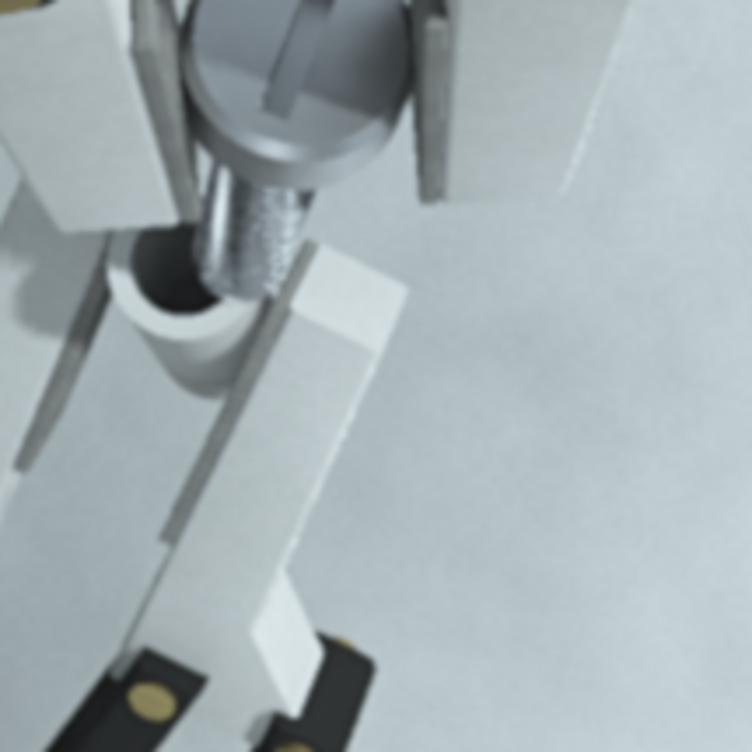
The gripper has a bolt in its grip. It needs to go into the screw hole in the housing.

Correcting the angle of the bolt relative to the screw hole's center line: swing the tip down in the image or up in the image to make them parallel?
Up

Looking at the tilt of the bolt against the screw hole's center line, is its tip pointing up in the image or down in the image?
Down
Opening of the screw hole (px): (184, 262)
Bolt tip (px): (240, 258)
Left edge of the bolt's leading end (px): (194, 256)
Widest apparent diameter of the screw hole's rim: 110 px
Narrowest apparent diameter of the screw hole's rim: 108 px
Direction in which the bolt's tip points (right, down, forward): [-0.11, 0.20, 0.97]
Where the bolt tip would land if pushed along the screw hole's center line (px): (241, 259)
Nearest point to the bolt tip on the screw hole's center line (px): (183, 260)
